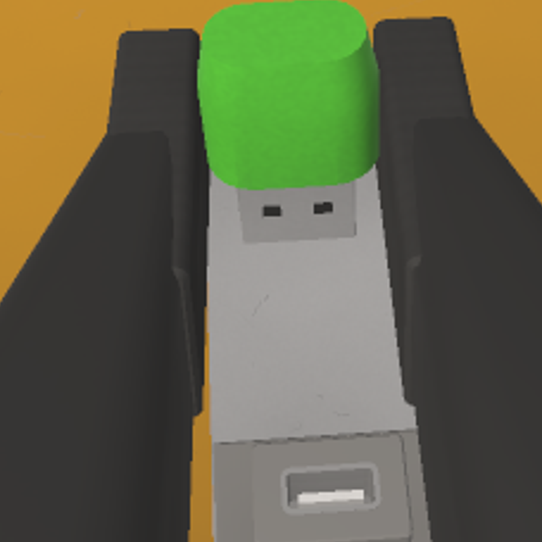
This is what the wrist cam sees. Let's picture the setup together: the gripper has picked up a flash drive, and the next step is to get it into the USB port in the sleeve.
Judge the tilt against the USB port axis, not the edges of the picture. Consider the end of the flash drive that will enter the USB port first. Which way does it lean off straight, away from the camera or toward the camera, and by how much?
Toward the camera, 7°
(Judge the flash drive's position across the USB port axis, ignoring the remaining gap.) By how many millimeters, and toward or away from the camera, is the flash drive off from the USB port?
4.1 mm away from the camera.
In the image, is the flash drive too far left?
Yes
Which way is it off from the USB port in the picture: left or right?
Left
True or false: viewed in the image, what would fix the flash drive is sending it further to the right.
True
